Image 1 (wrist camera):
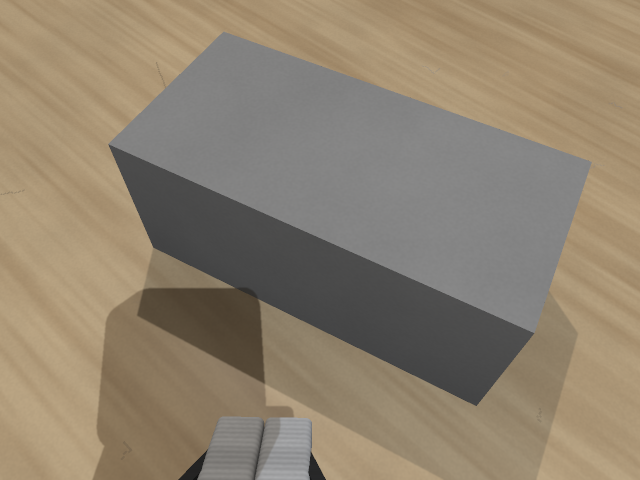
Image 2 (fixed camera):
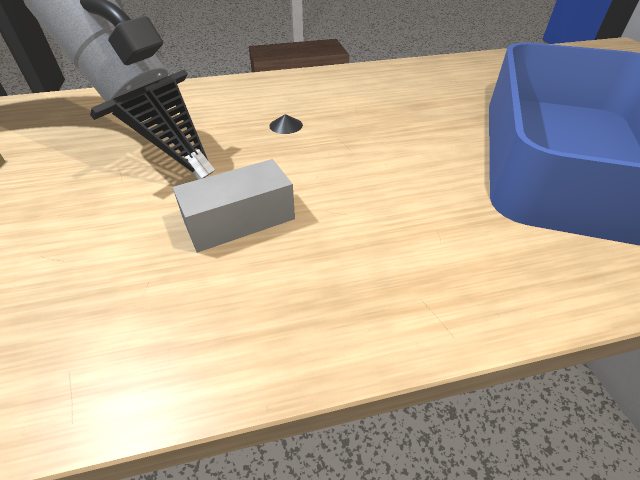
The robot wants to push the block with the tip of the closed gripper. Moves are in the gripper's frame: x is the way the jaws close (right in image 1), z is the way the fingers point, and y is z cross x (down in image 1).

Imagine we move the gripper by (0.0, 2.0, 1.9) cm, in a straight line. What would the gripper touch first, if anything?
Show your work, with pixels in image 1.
Path of the gripper's tip: (265, 436) to (273, 466)
Height above the table: 2.1 cm to -0.6 cm
After 1.9 cm, a finger hits the table at (235, 475).
Answer: The table

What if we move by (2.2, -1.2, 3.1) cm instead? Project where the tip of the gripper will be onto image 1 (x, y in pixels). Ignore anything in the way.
(366, 323)

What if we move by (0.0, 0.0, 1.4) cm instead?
(271, 401)
